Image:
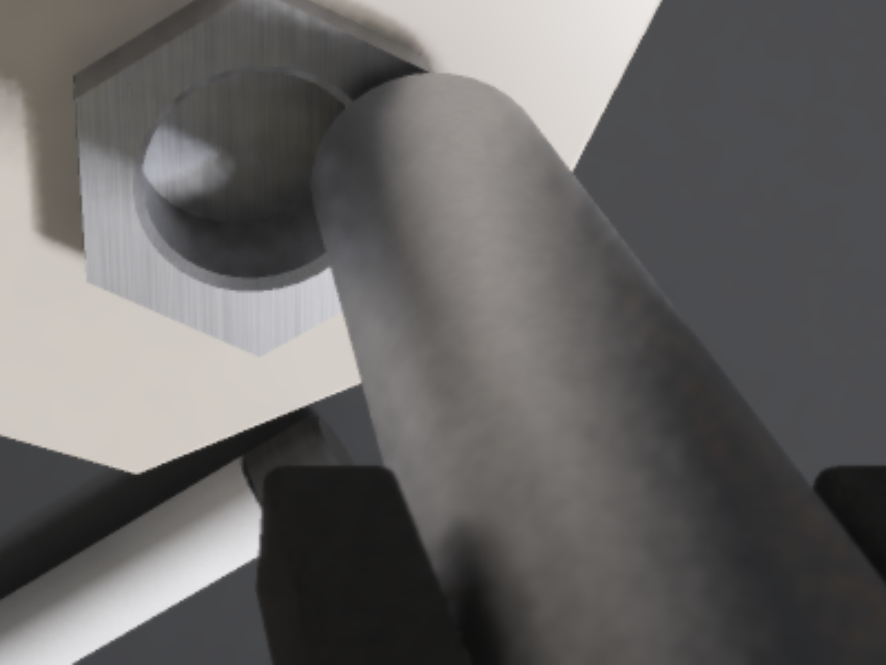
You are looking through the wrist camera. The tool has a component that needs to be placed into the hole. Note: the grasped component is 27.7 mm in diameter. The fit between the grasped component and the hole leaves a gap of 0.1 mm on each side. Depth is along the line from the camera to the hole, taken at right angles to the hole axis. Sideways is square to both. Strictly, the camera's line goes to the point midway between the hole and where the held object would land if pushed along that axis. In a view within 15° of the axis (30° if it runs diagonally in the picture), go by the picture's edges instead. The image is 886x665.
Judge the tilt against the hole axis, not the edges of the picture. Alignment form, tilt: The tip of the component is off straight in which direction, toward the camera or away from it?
The tip is off straight by 5° away from the camera.
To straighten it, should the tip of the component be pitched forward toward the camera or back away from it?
The tip should be pitched forward toward the camera.
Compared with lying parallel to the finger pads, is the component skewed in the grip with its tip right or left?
Right
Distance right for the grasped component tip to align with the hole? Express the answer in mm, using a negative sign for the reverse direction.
-18
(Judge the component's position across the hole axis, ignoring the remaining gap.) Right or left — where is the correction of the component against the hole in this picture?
Left
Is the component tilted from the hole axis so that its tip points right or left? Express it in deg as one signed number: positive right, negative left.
4
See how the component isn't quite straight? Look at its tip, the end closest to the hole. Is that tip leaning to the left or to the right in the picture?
Right
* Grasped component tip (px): x=429, y=182
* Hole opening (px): x=257, y=182
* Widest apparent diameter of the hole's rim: 231 px
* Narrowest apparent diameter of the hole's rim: 204 px
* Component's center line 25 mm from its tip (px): x=479, y=285
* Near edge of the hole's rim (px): x=207, y=88
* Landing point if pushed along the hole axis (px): x=421, y=170
